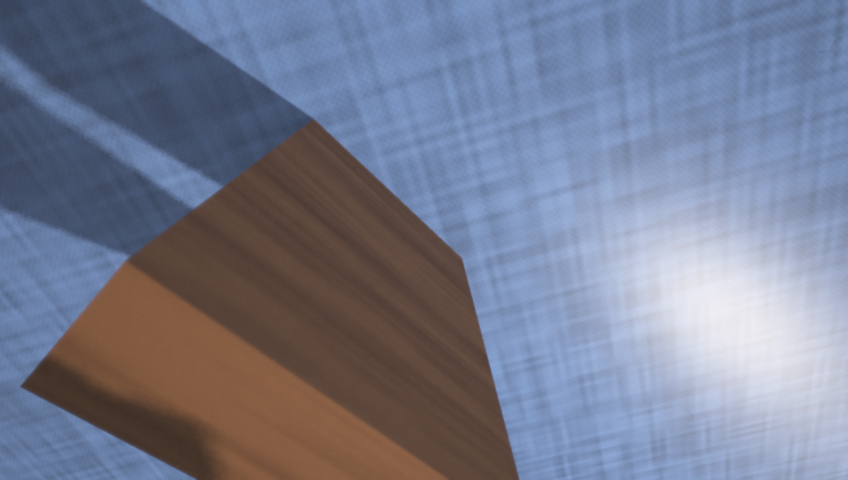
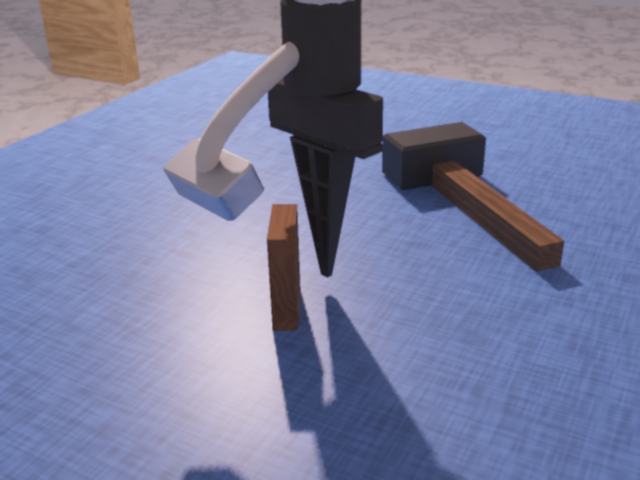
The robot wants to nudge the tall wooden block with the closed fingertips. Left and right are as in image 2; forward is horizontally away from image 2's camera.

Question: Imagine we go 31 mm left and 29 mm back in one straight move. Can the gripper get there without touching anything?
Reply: No.
